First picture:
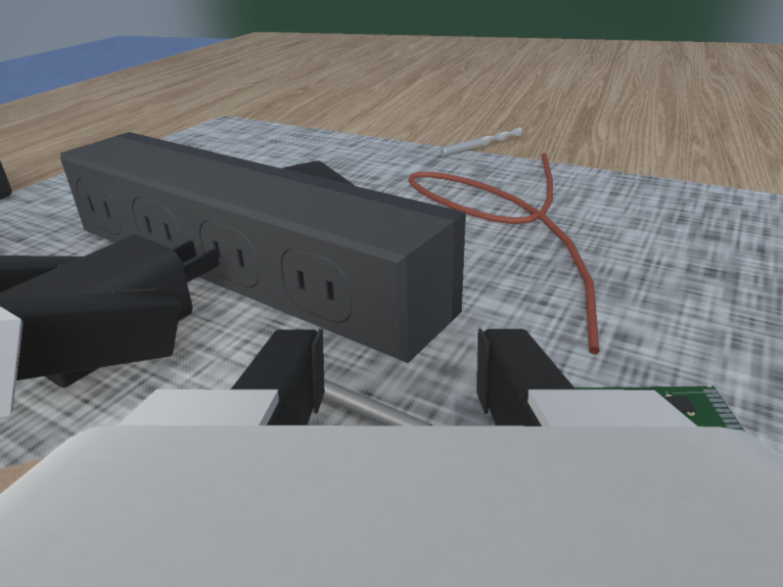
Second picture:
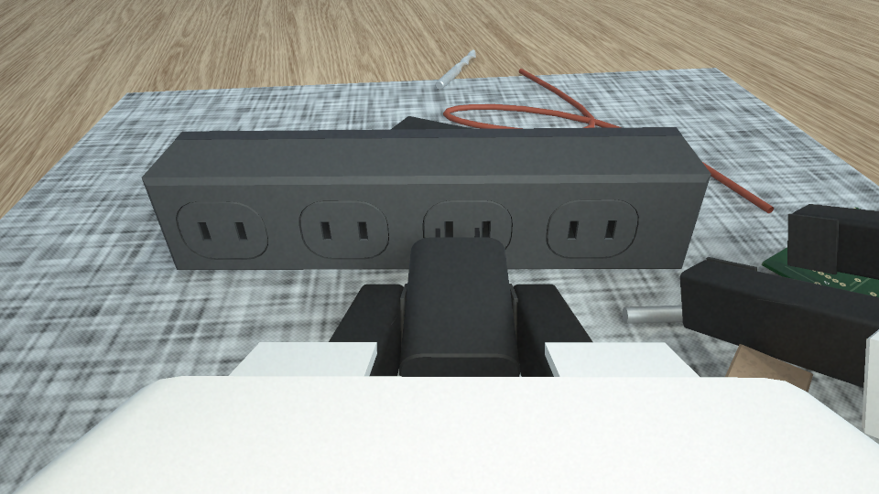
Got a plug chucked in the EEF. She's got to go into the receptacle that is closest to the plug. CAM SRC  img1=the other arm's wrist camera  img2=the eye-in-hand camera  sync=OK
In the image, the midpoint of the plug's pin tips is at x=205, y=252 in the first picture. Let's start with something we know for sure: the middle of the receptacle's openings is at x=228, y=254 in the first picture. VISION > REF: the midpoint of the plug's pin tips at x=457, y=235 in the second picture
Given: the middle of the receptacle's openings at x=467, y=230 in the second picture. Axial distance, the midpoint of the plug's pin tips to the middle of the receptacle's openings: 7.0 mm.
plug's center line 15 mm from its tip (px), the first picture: x=171, y=269
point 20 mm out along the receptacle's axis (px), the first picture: x=184, y=277
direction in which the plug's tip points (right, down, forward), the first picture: [0.58, -0.45, 0.68]
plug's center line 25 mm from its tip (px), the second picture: x=458, y=284
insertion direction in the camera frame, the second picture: [0.02, -0.60, 0.80]
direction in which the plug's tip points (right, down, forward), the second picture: [0.02, -0.60, 0.80]
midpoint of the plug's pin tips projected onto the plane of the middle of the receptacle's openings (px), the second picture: x=457, y=223
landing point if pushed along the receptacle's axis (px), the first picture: x=220, y=244

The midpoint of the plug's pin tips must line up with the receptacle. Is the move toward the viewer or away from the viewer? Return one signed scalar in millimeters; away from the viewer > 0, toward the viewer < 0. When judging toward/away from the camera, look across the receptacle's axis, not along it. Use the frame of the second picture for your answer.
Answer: 3.2

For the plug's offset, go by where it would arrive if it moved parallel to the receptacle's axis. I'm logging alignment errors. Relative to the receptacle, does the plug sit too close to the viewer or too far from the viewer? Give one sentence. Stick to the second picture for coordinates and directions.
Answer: It sits too close to the viewer.

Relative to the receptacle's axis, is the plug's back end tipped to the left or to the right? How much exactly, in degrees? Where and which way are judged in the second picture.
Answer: 0.0°

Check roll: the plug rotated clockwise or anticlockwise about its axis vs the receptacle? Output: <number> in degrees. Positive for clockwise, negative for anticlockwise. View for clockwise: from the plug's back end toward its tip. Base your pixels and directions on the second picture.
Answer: 0.0
